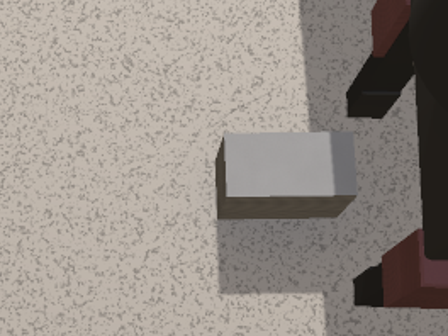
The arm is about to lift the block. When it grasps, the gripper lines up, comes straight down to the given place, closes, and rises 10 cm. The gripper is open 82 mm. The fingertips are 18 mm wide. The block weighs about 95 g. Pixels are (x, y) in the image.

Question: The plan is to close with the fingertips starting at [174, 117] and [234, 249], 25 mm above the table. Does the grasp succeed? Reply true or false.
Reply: false
